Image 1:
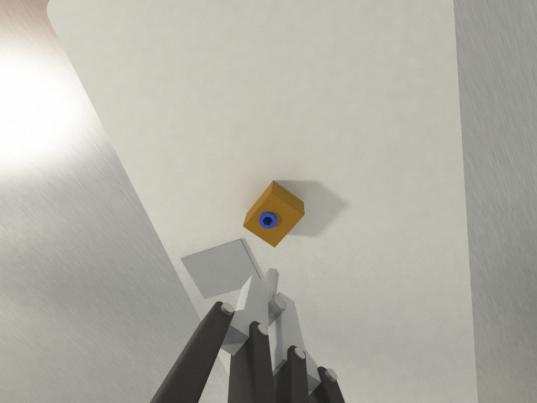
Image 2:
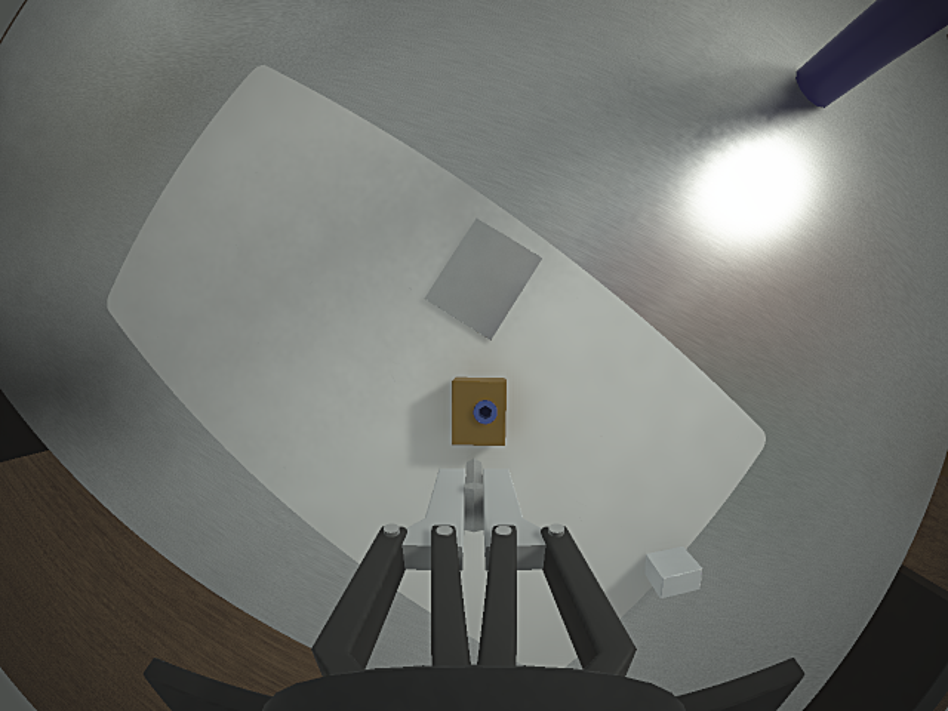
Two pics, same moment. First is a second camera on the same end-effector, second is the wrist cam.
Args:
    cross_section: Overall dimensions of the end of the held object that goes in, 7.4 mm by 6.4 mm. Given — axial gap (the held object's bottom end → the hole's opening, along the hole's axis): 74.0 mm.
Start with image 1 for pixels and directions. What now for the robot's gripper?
Tilt the held object's rear end 3° right, pivoting on its tip. Move the held object 7.6 mm left and 7.7 mm away from the camera. Then slide it straight in.
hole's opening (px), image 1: x=267, y=221
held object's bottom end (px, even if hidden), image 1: x=272, y=272
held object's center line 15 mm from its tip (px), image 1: x=269, y=290
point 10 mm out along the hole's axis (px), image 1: x=266, y=227
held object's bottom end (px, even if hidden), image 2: x=474, y=466
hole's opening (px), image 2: x=485, y=412
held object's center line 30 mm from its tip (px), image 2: x=474, y=490
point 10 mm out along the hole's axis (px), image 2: x=484, y=415
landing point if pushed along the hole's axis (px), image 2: x=480, y=429
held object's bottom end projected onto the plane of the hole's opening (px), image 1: x=278, y=213
